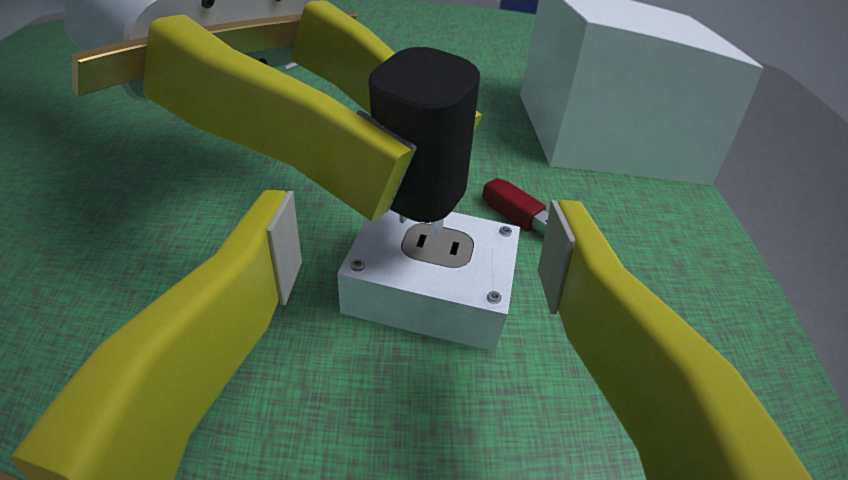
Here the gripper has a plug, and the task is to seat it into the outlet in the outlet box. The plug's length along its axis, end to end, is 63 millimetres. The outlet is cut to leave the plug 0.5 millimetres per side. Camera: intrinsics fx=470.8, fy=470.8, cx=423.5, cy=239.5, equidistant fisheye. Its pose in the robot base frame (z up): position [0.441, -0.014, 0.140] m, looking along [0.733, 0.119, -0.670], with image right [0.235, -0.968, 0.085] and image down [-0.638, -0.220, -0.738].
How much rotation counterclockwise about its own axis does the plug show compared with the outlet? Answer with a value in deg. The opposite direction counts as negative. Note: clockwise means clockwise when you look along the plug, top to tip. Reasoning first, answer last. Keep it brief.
Across its tip, its midline runs from [404, 216] to [438, 233]
Matched to the outlet, that would run from [401, 221] to [440, 229]
So it's rolled about 17° clockwise
Answer: -17

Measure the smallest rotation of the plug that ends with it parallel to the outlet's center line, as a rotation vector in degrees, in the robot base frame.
[1, 11, 0]

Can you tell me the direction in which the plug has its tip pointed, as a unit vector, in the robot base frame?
[0.20, -0.02, -0.98]

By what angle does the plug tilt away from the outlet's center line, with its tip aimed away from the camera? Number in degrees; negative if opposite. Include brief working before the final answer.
If it were straight, the plug would be seen about 50° from end-on
It's seen about 39° from end-on
Its top leans 50 - 39 = 11° toward the camera, so its tip points away from the camera
Answer: 11

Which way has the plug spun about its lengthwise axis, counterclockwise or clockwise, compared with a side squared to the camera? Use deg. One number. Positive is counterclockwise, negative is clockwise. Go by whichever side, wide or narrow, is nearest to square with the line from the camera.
-30

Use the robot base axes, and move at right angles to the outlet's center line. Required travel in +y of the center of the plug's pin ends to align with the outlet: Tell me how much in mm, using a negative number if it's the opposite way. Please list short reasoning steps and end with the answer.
Move right ≈ 6.9 mm, along [0.15, -0.99, 0.00]
Move away from the camera ≈ 2.7 mm, along [0.99, 0.15, 0.00]
y: 6.9 × -0.99 + 2.7 × 0.15 = -6.4 mm
Answer: -6.4

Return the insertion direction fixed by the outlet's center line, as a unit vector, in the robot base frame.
[0.00, 0.00, -1.00]

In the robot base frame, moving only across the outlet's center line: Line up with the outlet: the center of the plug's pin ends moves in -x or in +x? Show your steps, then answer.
Move right ≈ 6.9 mm, along [0.15, -0.99, 0.00]
Move away from the camera ≈ 2.7 mm, along [0.99, 0.15, 0.00]
x: 6.9 × 0.15 + 2.7 × 0.99 = 3.7 mm
Answer: +x

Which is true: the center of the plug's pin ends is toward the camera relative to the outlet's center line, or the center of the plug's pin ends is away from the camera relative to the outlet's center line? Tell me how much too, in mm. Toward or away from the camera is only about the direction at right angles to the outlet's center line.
Toward, 2.7 mm

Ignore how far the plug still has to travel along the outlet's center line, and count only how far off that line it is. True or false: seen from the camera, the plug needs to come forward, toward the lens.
False

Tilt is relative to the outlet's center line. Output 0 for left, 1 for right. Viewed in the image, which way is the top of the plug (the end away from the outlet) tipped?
0

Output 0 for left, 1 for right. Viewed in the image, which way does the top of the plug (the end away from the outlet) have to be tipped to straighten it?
1
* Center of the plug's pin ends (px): [421, 225]
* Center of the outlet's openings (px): [438, 244]
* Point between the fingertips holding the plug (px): [432, 162]
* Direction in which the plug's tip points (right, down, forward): [-0.02, 0.60, 0.80]
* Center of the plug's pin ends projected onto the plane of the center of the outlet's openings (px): [418, 247]
